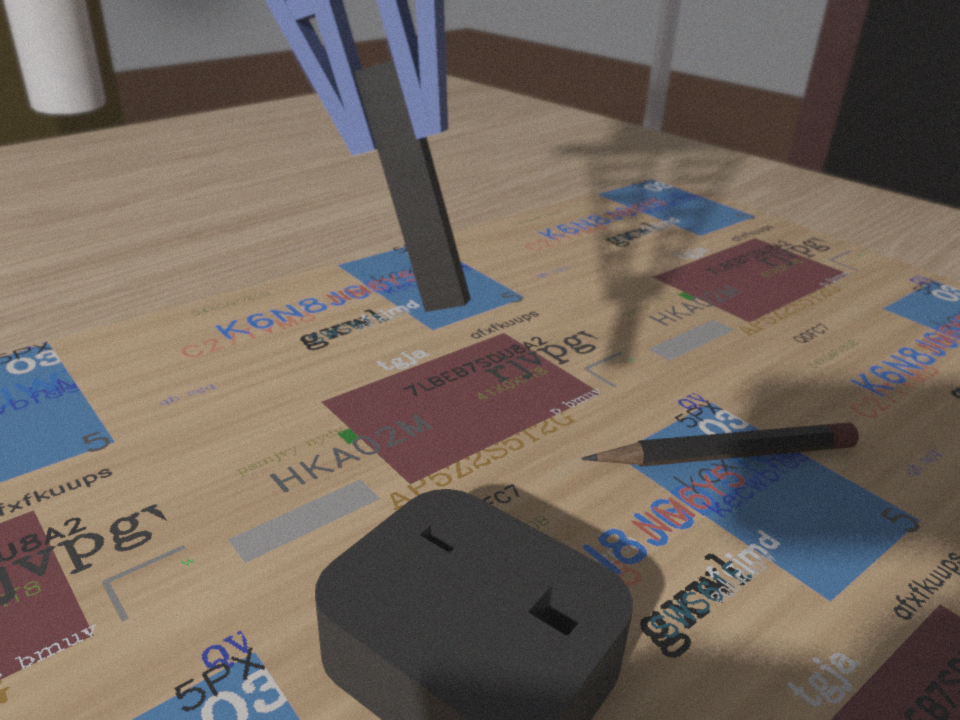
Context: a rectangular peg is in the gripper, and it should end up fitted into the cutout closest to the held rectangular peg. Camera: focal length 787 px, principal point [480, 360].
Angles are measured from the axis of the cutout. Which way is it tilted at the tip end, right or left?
right
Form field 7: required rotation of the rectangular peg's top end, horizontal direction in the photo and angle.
Right, 16°
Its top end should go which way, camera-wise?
Toward the camera.
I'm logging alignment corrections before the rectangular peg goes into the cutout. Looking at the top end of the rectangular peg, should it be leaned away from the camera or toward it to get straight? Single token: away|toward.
toward
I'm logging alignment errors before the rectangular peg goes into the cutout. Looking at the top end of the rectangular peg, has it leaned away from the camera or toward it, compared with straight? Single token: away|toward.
away
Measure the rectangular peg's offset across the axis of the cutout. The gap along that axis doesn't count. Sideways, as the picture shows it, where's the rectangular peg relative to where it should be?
Too far right
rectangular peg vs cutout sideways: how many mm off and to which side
0.8 mm, right
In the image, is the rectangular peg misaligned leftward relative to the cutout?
No
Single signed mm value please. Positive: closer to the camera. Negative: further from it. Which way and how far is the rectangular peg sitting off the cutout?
-3.2
